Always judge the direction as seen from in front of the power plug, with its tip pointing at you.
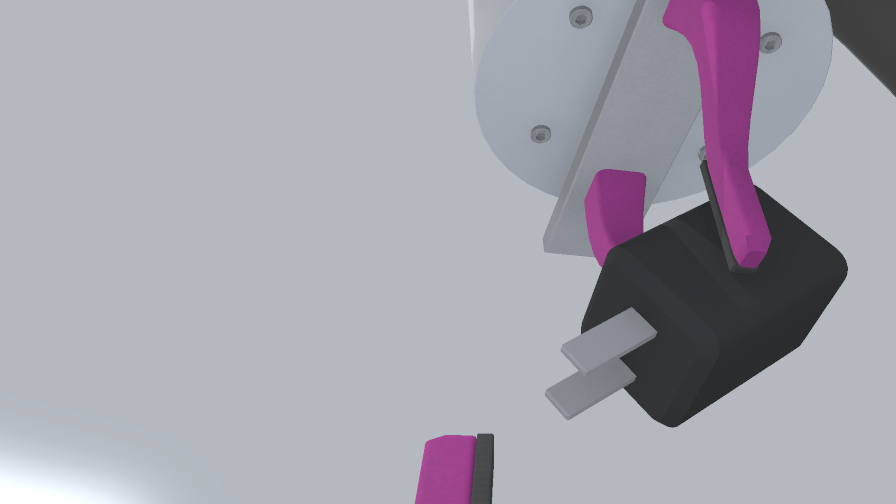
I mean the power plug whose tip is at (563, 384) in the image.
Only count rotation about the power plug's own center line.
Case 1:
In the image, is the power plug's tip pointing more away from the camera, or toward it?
Toward

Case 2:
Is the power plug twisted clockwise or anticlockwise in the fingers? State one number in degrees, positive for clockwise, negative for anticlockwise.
-5
